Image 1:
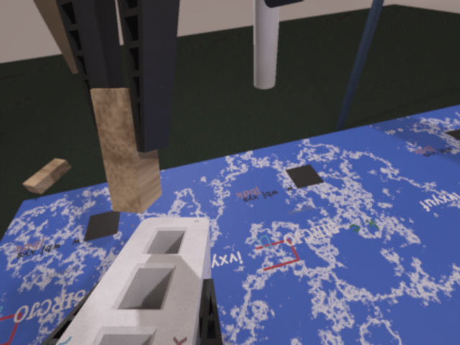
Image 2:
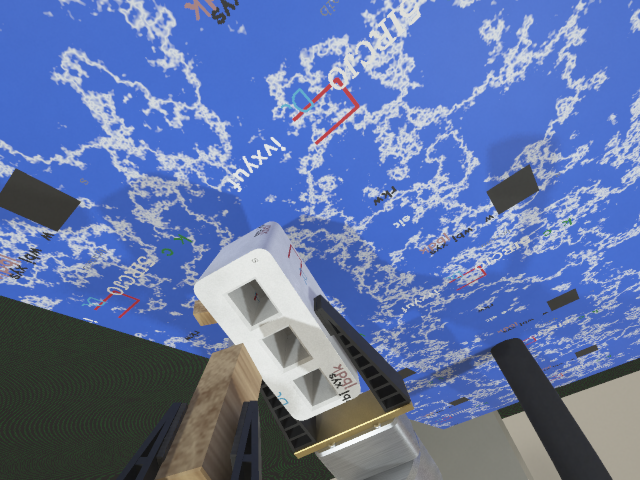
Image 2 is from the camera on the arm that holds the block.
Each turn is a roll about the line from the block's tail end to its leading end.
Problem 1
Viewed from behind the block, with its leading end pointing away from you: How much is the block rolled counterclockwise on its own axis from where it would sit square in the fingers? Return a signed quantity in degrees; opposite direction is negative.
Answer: 20
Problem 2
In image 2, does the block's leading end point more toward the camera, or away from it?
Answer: away
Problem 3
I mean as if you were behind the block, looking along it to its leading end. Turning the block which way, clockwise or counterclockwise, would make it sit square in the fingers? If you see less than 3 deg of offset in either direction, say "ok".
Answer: clockwise
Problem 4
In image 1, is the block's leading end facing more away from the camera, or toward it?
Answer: away
